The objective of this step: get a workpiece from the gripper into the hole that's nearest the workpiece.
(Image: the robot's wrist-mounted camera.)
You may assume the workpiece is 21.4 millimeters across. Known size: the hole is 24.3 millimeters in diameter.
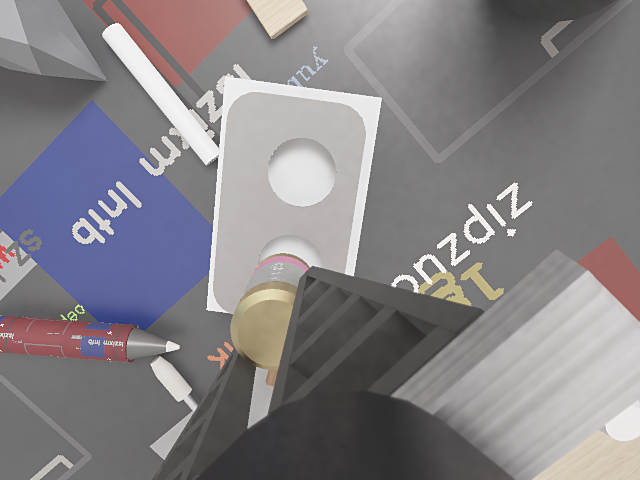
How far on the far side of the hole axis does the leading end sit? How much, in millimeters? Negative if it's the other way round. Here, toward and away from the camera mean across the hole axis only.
1.5
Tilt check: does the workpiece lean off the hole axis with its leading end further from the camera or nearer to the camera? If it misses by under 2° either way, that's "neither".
further
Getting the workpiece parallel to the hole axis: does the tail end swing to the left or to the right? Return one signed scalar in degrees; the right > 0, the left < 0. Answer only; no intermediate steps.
-2
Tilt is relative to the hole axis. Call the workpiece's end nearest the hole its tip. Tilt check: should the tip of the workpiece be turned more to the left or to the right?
right
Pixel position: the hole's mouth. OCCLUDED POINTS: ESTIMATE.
(290, 266)
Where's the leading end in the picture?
(283, 282)
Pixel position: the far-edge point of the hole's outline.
(280, 296)
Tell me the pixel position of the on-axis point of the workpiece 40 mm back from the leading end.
(274, 325)
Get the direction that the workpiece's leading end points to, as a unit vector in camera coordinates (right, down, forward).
[-0.02, -0.19, 0.98]
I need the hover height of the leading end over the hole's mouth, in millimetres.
13.7 mm
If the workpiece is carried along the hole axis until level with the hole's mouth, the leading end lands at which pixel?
(287, 270)
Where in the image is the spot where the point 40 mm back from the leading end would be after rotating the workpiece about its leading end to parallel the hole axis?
(266, 333)
